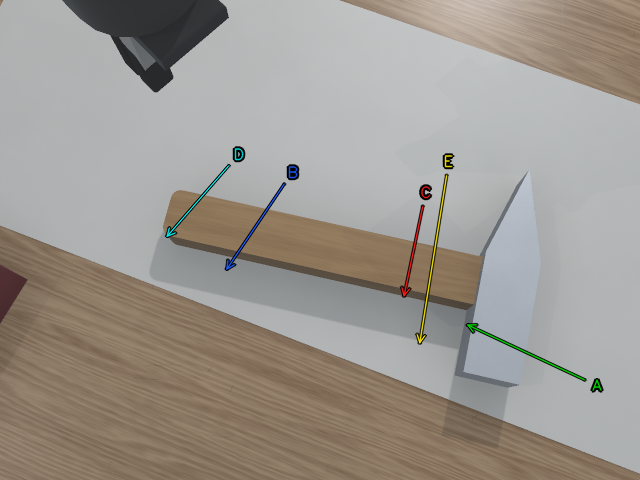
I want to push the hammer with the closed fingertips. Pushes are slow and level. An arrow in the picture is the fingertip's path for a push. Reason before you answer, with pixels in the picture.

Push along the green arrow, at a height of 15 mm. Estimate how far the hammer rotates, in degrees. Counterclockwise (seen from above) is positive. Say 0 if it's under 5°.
Center of mass: (484, 291)
Path: (584, 379) to (467, 325)
Looking along the push, its line passes 21 mm left of the center of mass.
Pushing on the left turns it clockwise.
Answer: -33
